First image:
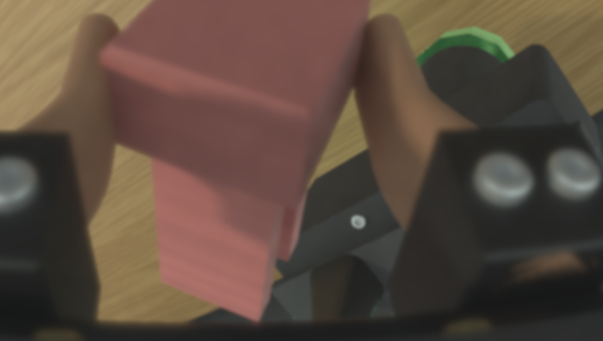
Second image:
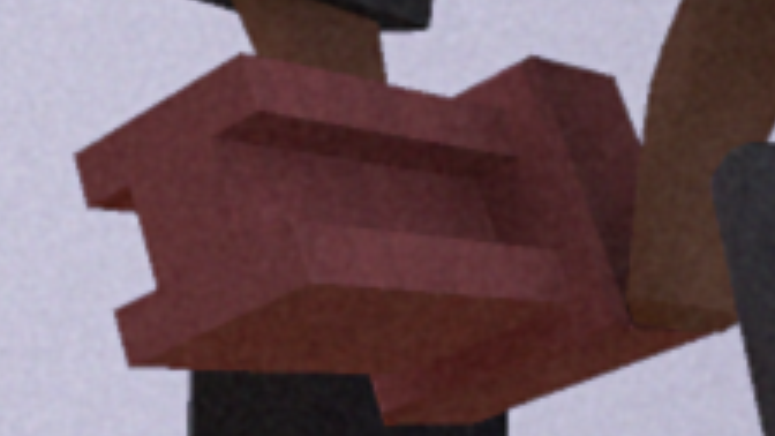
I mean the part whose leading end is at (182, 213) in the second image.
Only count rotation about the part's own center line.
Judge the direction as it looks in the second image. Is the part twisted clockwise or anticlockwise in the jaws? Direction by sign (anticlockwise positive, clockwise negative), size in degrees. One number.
26
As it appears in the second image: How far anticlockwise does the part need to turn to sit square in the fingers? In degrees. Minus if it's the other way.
-26
